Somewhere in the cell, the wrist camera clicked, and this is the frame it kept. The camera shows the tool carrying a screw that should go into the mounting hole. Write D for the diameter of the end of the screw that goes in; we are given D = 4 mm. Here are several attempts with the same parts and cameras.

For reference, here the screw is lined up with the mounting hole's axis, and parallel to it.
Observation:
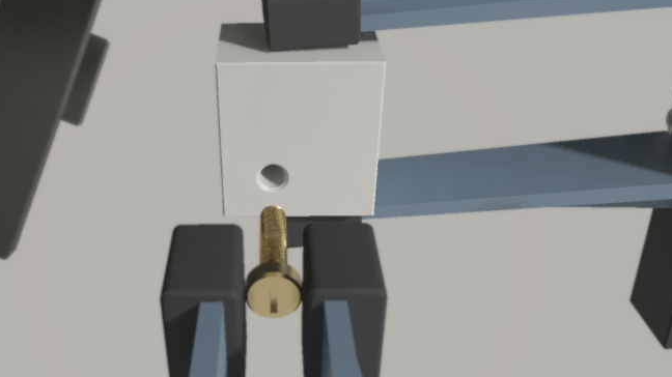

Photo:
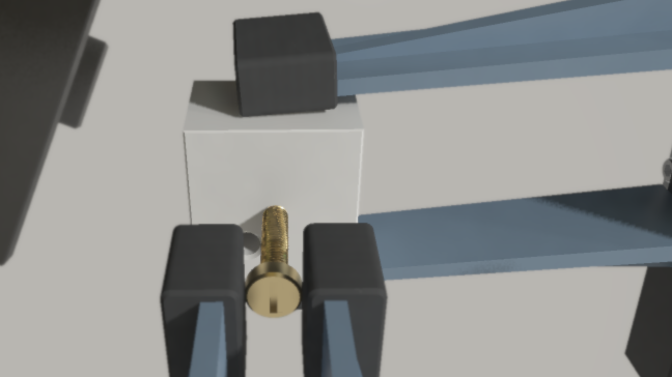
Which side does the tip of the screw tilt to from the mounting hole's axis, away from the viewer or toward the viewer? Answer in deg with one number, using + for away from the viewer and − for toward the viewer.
0.0
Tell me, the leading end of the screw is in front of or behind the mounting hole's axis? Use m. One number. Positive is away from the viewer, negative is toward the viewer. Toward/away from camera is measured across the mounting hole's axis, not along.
-0.0057
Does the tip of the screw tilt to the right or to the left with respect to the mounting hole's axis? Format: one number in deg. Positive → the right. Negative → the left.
1.2
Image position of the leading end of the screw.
(275, 215)
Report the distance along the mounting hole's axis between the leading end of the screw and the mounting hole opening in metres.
0.0002 m

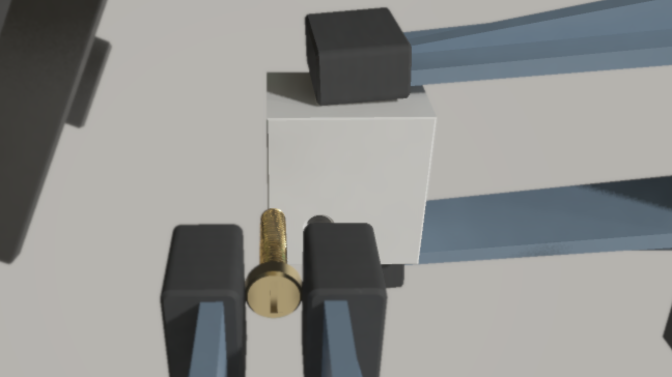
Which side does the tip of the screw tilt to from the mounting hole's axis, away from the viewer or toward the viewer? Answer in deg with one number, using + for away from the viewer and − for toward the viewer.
1.7
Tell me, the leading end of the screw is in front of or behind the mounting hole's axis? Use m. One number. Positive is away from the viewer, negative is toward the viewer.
-0.0070
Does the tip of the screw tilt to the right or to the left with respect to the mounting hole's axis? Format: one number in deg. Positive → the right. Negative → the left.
-0.1
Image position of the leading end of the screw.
(272, 218)
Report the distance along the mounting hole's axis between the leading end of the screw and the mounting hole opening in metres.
0.0073 m

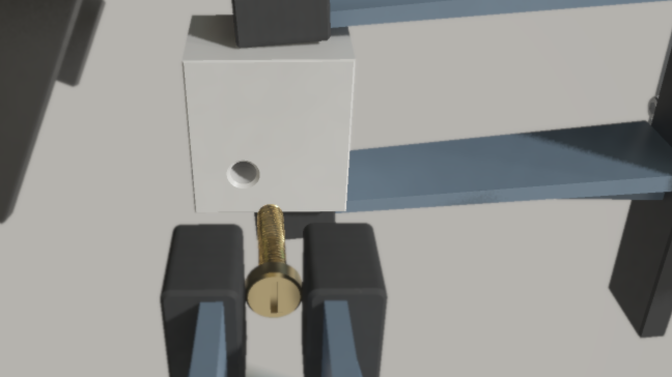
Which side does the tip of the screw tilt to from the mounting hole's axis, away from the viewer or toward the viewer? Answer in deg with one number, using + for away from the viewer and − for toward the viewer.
2.3
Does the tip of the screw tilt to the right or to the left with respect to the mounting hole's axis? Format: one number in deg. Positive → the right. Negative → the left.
-1.2
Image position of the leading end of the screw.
(270, 214)
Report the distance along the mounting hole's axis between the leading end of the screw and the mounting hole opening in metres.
0.0113 m

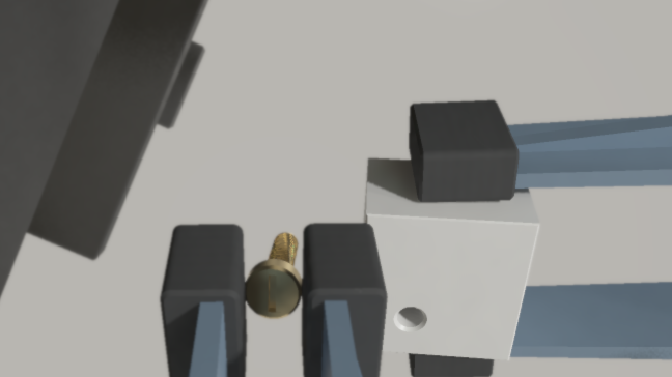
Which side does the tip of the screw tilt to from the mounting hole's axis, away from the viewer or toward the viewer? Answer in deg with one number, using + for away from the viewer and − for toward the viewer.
14.7
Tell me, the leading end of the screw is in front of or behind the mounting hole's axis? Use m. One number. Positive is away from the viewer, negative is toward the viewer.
-0.0148
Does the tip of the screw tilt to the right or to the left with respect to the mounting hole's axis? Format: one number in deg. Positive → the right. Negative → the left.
-0.7
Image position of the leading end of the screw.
(286, 243)
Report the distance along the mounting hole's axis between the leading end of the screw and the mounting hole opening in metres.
0.0017 m

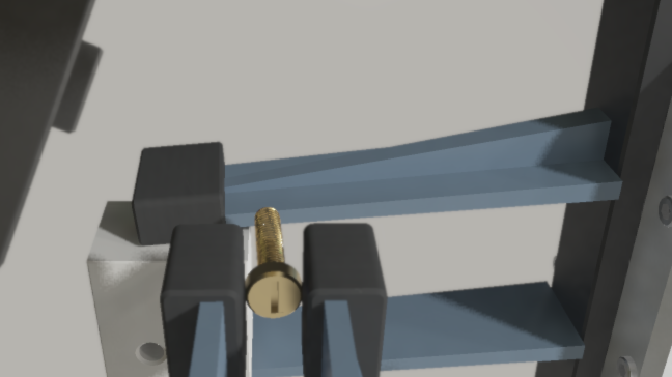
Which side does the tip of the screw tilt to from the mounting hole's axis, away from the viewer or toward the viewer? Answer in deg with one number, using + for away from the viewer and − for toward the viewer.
1.5
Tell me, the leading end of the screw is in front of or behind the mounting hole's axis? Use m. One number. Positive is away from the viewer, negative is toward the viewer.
-0.0309
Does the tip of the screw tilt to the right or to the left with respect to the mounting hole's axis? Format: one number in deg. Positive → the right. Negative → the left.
-2.6
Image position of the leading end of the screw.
(267, 217)
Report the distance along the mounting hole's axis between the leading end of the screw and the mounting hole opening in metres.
0.0006 m

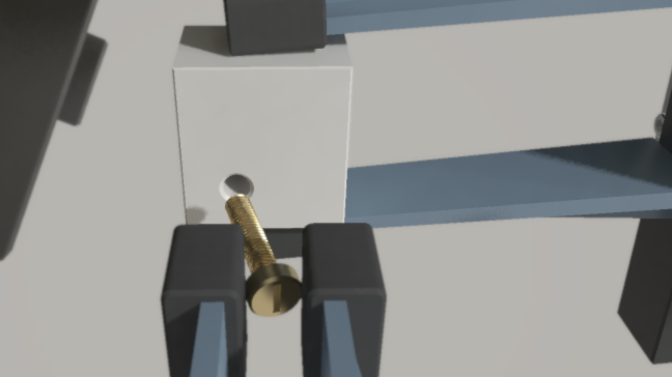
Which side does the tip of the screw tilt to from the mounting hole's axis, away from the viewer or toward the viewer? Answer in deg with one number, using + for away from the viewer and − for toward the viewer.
-7.3
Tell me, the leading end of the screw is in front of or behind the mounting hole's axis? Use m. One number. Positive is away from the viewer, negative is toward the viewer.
-0.0011
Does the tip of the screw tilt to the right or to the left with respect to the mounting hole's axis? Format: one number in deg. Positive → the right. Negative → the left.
-17.2
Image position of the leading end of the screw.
(237, 203)
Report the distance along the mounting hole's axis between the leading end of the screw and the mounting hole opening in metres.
0.0064 m

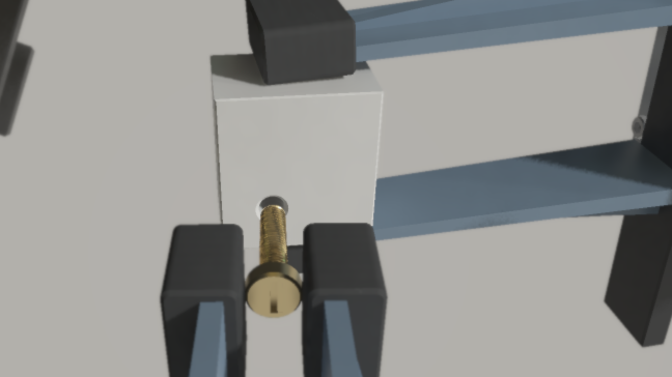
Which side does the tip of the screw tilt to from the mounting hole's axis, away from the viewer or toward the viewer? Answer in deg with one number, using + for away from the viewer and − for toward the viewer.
1.0
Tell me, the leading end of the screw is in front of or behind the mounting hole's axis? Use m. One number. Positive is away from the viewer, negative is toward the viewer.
-0.0043
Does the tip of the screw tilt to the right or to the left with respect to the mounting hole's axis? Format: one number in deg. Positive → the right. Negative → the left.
5.6
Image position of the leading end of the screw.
(272, 215)
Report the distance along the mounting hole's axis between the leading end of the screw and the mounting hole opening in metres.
0.0087 m
